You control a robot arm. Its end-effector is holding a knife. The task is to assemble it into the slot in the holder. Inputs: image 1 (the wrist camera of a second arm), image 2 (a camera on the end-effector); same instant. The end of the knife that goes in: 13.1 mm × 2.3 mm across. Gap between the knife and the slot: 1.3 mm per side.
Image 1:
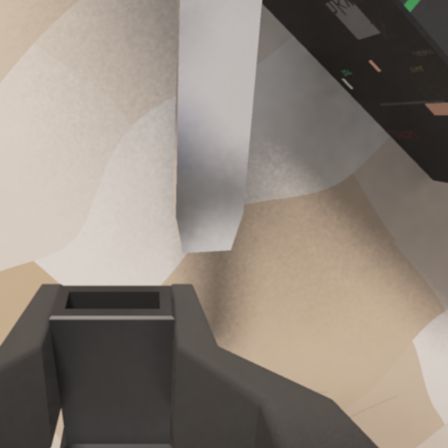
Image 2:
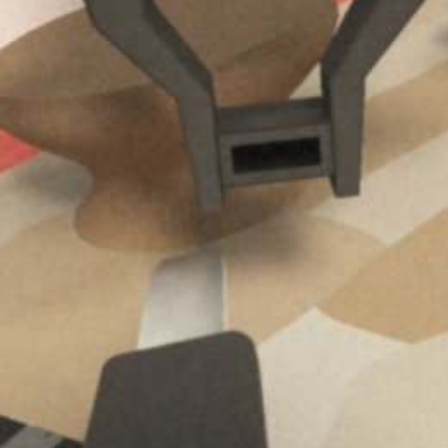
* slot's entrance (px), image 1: (113, 299)
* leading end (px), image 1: (206, 250)
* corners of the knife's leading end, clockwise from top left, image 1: (182, 250), (229, 247), (230, 250), (183, 252)
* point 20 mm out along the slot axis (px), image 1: (108, 190)
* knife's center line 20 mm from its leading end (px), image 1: (211, 150)
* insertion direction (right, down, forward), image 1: [0.00, 0.85, 0.52]
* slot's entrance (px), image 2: (276, 155)
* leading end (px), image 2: (188, 257)
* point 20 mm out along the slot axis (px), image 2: (280, 170)
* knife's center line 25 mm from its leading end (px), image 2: (185, 303)
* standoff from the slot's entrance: 0.3 mm
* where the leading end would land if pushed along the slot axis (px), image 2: (188, 256)
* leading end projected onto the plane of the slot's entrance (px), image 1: (206, 251)

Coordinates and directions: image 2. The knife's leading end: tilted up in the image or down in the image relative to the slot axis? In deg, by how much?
up, 5 deg

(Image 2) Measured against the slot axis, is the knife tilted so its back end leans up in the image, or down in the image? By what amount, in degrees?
down, 5 deg

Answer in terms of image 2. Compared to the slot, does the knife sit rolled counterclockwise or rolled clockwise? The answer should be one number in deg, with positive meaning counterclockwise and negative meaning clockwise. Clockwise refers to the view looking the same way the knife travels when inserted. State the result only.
7

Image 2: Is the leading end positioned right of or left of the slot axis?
left

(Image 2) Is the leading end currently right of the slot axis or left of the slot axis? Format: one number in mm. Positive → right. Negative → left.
-15.7

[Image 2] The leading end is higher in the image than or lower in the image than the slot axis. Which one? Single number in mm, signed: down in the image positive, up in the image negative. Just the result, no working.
18.3

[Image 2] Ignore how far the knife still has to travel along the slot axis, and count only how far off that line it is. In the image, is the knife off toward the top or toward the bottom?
Bottom
